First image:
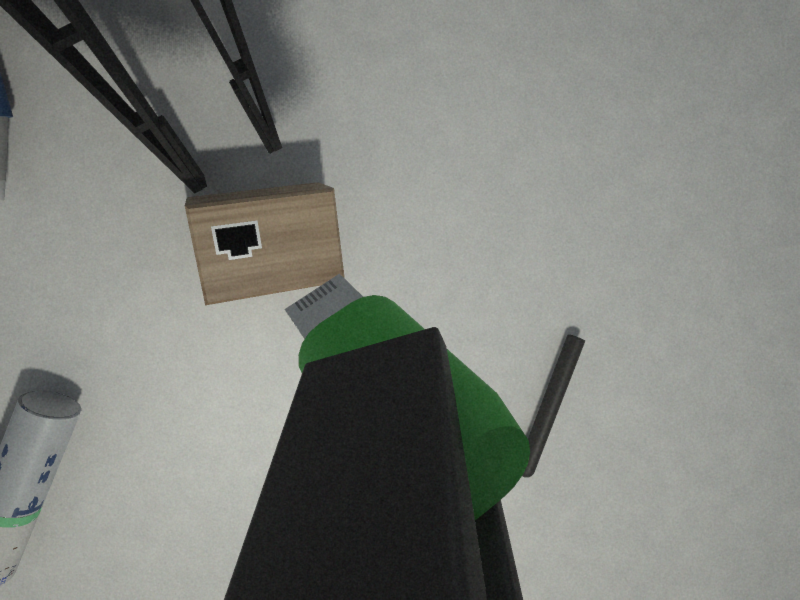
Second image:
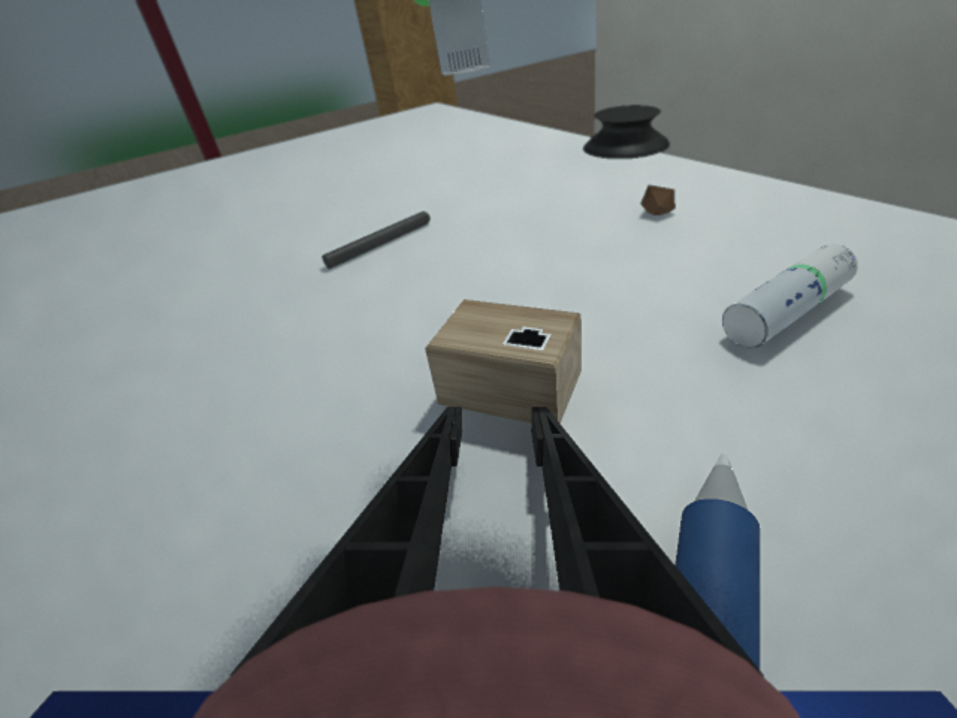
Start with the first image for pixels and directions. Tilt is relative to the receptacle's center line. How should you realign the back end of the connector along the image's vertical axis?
Tilt it up
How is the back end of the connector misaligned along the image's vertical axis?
Tilted down
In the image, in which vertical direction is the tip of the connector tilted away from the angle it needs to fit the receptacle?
Up
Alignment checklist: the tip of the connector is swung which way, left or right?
left
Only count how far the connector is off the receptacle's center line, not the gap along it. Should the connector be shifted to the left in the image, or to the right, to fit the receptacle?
It should be shifted to the left.
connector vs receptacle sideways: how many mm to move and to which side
9.9 mm, left
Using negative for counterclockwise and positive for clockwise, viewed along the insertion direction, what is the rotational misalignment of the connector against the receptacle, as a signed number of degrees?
-23°
